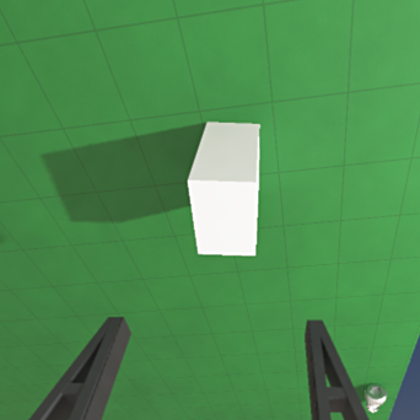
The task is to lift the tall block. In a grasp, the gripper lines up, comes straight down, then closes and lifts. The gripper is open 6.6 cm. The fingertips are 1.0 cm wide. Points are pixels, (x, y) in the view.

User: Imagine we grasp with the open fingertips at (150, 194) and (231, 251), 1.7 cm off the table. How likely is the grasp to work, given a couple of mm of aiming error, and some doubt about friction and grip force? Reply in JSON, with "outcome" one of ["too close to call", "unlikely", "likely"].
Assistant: {"outcome": "unlikely"}
